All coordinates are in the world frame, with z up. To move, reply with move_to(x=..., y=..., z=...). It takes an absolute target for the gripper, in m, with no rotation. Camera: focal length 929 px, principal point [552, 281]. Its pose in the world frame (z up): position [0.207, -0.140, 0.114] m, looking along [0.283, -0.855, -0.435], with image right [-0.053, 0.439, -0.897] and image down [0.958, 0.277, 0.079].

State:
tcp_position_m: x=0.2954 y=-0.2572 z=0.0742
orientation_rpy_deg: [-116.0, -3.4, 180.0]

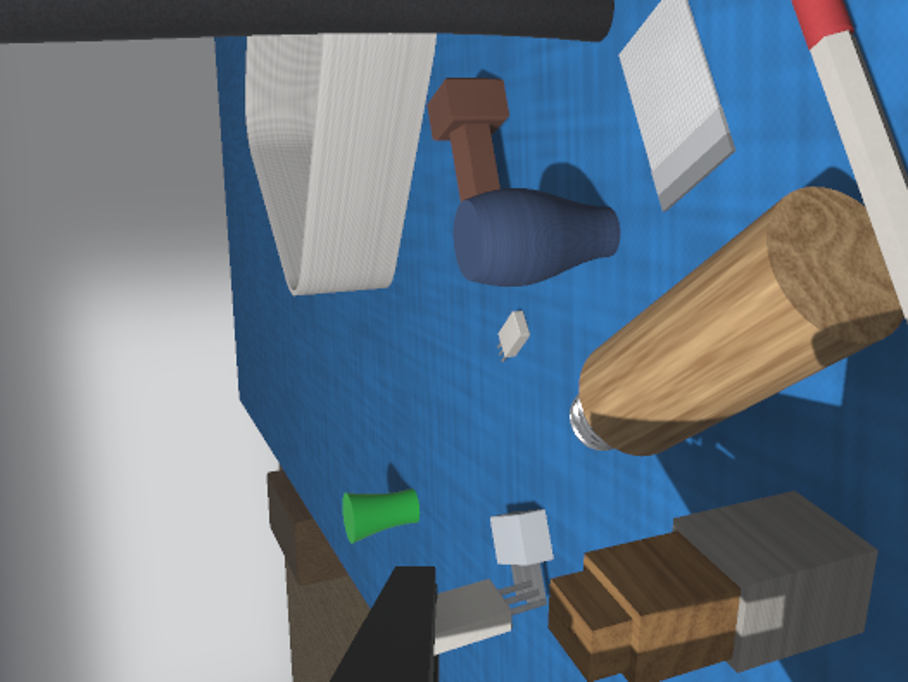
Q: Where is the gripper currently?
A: x=0.2954 y=-0.2572 z=0.0742

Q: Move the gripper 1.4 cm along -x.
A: move_to(x=0.2814, y=-0.2572, z=0.0742)
